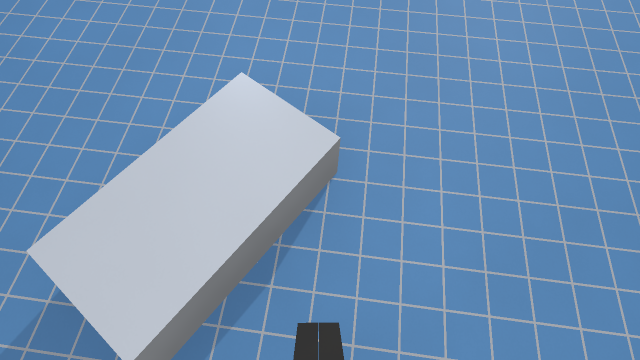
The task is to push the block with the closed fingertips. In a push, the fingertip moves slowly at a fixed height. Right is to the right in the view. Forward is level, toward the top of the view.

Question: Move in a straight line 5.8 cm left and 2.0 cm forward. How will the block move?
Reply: It slides, and turns clockwise by about 25° (seen from above).

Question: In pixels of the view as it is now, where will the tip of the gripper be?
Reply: [160, 286]

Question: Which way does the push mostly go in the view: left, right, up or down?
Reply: left
